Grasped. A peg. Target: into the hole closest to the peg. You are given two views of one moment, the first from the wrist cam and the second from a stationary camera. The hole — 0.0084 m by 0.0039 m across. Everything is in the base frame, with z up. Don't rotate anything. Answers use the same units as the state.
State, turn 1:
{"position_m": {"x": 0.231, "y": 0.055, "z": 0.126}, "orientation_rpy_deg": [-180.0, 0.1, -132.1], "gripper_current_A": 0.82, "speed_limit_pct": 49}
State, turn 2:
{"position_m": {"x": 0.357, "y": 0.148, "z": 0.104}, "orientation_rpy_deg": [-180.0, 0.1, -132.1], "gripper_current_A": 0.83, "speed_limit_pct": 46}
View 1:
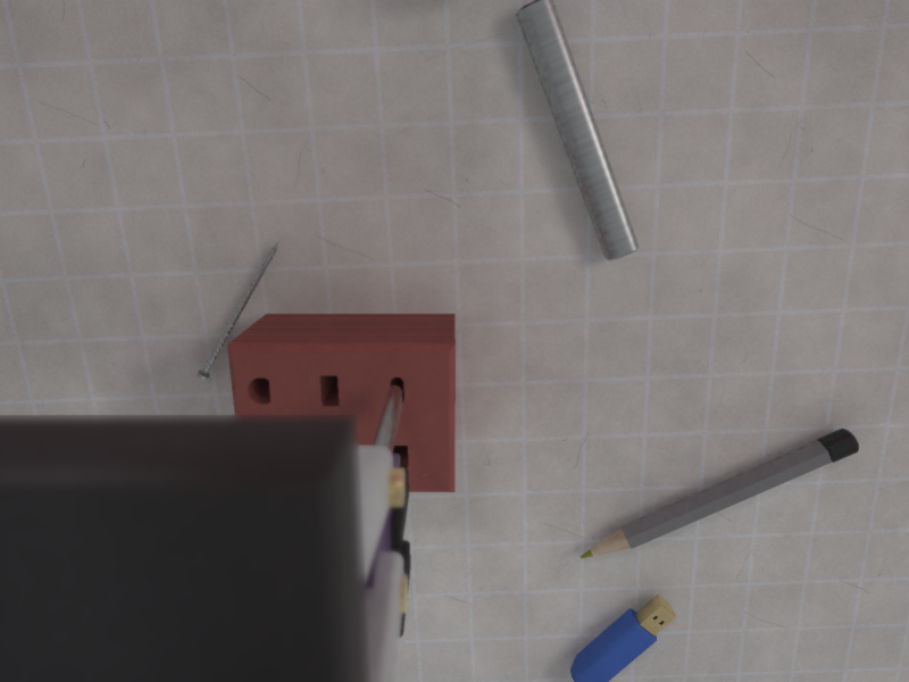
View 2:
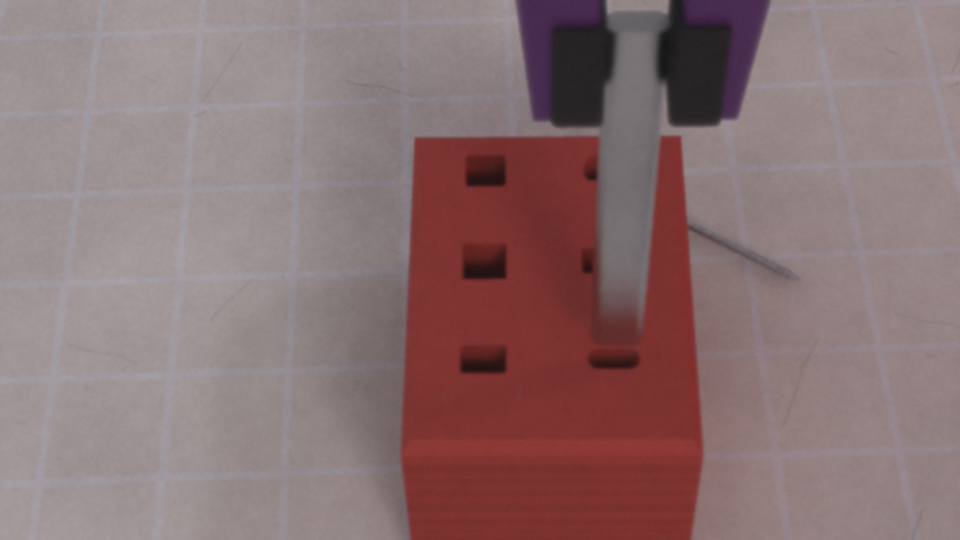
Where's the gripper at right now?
{"x": 0.357, "y": 0.148, "z": 0.104}
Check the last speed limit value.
46%
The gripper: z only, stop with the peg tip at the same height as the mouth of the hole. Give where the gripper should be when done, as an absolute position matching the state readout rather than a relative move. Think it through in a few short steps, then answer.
Now at {"x": 0.357, "y": 0.148, "z": 0.104}
Move by {"x": 0.000, "y": 0.000, "z": -0.007}
x: 0.357 + 0.000 = 0.357
y: 0.148 + 0.000 = 0.148
z: 0.104 - 0.007 = 0.097
Answer: {"x": 0.357, "y": 0.148, "z": 0.097}
